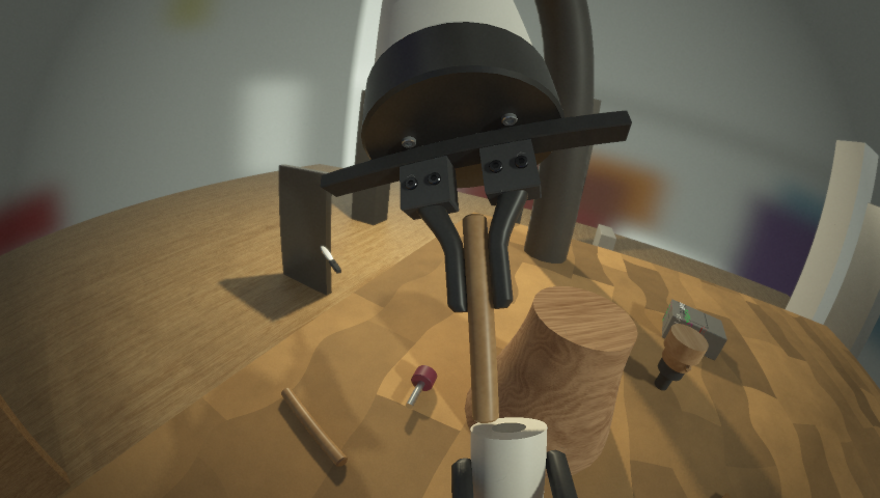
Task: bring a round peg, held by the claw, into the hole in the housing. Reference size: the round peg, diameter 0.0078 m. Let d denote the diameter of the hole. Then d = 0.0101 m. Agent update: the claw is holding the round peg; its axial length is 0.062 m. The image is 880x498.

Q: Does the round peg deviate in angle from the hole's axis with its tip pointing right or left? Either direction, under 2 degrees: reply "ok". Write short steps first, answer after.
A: Tip at [485, 420]
50 mm back along its center line: [477, 255]
If it were straight, that would be at [481, 255]
The difference has a component of 4.1 px left
At about 3.28 px/mm, that's 4.1 / 3.28 = 1.2 mm
Its tail end leans asin(1.2 / 50) = 1° that way, so its tip points right
So: ok
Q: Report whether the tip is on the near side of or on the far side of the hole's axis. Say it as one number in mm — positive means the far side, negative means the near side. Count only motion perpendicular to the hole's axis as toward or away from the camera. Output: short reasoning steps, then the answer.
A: Tip at [485, 420], hole at [508, 427]
Gap along the axis ≈ 1.9 mm
Pushed straight in, it lands at [485, 426]
Its miss has a component of 2.0 px to the far side
Scale that way ≈ 0.98 px/mm
Offset = 2.0 / 0.98 = 2.0 mm
So: +2.0
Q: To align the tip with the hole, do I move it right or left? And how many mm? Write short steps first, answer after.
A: Tip at [485, 420], hole at [508, 427]
Gap along the axis ≈ 1.9 mm
Pushed straight in, it lands at [485, 426]
Its miss has a component of 23.1 px left
Scale that way ≈ 3.45 px/mm
Offset = 23.1 / 3.45 = 6.7 mm
So: right, 6.7 mm
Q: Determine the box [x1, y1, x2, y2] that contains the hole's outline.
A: [491, 422, 526, 432]
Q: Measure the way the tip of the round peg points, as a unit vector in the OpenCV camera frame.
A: [0.04, 0.96, -0.27]
